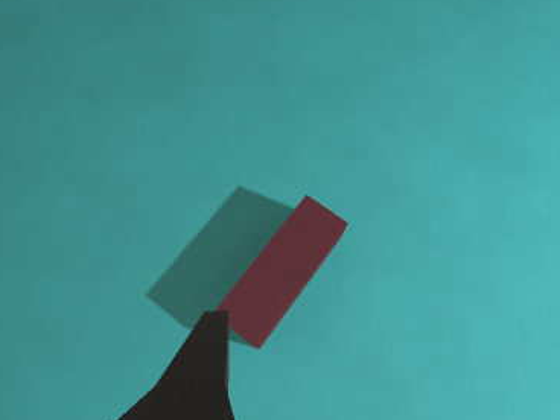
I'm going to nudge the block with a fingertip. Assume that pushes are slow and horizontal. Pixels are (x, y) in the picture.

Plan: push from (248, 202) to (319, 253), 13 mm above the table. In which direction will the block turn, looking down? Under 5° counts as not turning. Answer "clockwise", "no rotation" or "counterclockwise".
clockwise

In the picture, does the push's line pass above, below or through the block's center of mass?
Above it

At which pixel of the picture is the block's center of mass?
(282, 272)

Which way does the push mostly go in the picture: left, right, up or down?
right
